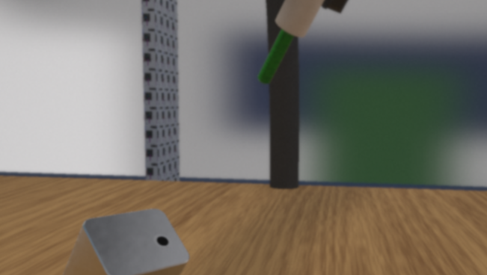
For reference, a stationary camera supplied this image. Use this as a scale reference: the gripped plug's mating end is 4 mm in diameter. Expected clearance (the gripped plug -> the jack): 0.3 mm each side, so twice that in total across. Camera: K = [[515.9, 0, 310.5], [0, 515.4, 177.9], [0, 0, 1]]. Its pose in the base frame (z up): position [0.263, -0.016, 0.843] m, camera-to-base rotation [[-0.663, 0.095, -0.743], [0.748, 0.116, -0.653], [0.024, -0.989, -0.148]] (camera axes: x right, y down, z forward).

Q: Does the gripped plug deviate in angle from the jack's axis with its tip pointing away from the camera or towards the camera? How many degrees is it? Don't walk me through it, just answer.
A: 1 degree towards

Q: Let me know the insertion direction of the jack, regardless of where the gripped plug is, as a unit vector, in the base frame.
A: [0.00, -0.63, -0.77]

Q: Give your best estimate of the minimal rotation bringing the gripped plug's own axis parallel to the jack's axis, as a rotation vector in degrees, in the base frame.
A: [-2, 0, 0]

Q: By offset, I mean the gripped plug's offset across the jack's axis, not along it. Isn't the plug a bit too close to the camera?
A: Yes

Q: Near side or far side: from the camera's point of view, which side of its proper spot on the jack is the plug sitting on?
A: Near side

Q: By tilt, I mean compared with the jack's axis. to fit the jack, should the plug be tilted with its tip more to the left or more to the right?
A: left

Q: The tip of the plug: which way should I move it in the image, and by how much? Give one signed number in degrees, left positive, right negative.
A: 2°
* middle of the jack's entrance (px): (162, 241)
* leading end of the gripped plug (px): (262, 81)
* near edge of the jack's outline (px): (160, 245)
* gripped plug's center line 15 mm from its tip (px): (285, 37)

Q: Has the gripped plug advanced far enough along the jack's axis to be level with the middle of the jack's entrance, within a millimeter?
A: no
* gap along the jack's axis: 80 mm
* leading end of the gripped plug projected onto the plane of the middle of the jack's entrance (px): (168, 250)
